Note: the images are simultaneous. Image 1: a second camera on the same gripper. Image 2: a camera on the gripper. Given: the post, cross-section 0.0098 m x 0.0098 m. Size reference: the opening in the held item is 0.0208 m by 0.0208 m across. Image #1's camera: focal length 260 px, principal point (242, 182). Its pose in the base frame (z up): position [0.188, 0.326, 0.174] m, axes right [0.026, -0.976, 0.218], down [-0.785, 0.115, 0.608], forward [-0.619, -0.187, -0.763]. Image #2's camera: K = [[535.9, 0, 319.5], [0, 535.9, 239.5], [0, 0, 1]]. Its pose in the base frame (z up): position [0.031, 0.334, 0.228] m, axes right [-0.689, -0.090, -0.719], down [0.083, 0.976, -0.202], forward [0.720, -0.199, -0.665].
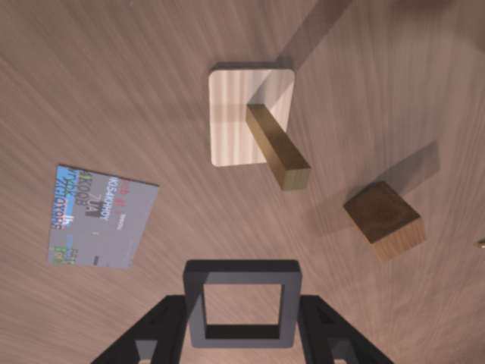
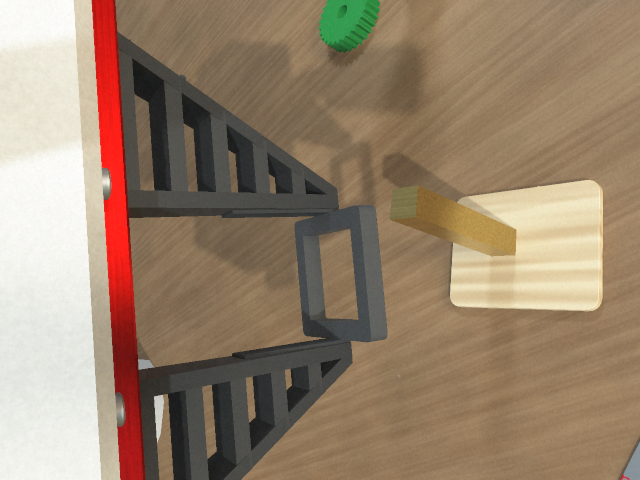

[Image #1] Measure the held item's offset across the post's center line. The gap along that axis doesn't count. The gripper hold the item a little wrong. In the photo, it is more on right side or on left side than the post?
Left side
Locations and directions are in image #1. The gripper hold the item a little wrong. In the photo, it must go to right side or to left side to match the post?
Right side
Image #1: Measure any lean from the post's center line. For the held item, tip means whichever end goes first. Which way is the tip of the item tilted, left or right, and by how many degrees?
Right, 7.4 degrees
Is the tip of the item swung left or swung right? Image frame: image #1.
It's swung right.
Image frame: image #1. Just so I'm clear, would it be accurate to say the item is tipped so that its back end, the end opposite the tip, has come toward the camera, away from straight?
Yes
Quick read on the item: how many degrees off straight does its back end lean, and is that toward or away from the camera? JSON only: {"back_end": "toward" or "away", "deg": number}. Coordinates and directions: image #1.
{"back_end": "toward", "deg": 16.5}
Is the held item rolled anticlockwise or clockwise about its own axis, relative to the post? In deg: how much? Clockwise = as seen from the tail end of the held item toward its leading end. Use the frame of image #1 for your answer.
Anticlockwise, 1.3°
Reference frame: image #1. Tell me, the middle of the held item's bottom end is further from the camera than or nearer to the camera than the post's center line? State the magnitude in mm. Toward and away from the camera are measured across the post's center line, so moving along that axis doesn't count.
Further, 0.9 mm
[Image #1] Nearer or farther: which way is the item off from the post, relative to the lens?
Farther
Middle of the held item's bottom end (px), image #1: (242, 299)
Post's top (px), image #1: (296, 180)
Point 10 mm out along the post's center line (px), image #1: (307, 197)
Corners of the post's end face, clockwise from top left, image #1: (286, 170), (311, 168), (306, 188), (282, 191)
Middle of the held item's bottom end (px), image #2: (345, 274)
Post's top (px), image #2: (403, 202)
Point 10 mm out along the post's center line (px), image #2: (382, 194)
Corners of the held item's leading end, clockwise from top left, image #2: (309, 221), (376, 204), (389, 339), (319, 333)
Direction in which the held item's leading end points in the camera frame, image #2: [0.85, -0.04, 0.52]
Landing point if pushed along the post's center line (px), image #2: (430, 294)
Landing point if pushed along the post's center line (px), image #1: (222, 212)
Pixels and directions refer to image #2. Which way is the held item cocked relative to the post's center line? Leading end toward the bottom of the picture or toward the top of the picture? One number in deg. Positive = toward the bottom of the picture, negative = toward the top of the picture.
-16.1
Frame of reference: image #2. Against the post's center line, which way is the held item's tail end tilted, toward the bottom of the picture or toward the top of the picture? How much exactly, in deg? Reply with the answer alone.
Down, 16.1°
